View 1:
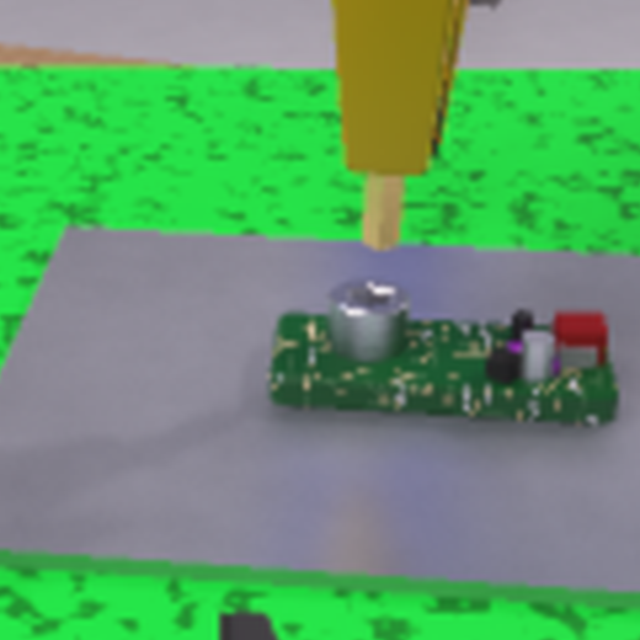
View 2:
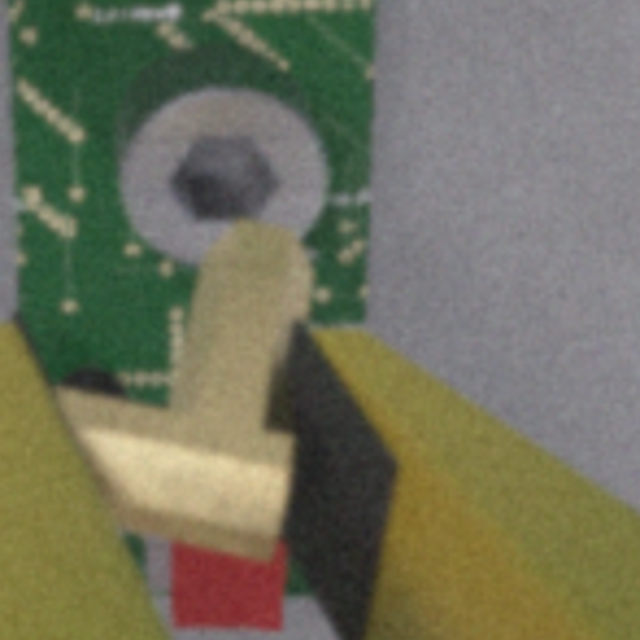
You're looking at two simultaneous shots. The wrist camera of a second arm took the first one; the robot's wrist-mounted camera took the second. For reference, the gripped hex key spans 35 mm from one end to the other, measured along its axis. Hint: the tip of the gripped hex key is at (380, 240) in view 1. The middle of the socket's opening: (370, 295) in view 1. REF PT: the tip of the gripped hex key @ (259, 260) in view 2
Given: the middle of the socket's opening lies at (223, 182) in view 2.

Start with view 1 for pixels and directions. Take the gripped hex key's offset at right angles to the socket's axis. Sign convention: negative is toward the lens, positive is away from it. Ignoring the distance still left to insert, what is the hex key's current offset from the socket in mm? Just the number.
1.6
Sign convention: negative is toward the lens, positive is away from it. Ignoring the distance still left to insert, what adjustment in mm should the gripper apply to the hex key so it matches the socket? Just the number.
-1.6
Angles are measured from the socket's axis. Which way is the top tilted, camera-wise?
Toward the camera.
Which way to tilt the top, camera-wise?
Away from the camera.
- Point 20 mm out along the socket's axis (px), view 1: (376, 200)
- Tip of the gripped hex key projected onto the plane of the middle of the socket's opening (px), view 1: (376, 292)
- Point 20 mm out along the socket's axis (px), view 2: (251, 301)
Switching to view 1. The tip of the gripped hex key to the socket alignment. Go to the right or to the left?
Left
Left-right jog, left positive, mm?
1.3 mm
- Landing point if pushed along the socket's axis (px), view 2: (243, 197)
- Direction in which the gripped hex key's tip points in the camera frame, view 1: [0.00, 0.74, 0.67]
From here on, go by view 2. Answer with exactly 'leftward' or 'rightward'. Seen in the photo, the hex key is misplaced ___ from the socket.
rightward
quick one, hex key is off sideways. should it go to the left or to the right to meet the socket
to the left
